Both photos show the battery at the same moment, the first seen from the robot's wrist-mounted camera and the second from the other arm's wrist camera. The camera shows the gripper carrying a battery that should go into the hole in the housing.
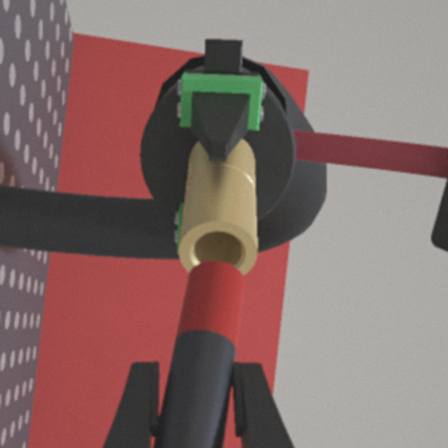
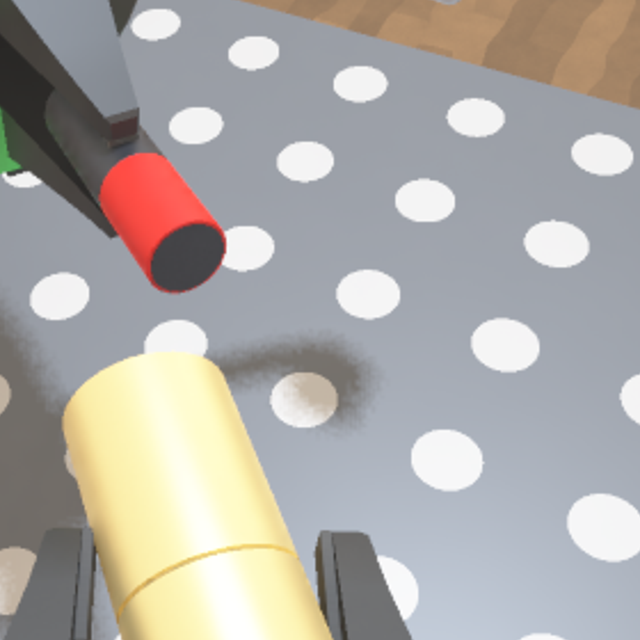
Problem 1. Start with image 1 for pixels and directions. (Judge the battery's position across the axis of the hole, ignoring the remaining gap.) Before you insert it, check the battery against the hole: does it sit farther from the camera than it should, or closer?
Closer
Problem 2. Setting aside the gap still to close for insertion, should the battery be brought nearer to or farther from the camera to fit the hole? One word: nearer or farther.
farther
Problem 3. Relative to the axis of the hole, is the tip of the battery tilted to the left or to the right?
right
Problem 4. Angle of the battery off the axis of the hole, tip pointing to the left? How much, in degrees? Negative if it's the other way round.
-5
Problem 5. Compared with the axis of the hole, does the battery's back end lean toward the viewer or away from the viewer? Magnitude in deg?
away, 8°
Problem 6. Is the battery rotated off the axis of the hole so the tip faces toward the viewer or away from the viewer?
toward
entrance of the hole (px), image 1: [217, 253]
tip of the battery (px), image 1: [216, 278]
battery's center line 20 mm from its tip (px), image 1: [205, 344]
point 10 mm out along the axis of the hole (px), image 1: [216, 275]
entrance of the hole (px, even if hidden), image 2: [145, 409]
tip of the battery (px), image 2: [187, 258]
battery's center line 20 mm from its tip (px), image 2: [139, 192]
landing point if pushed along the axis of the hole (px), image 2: [243, 388]
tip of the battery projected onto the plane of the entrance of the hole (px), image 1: [219, 213]
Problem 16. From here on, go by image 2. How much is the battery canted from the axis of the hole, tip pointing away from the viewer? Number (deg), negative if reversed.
-3
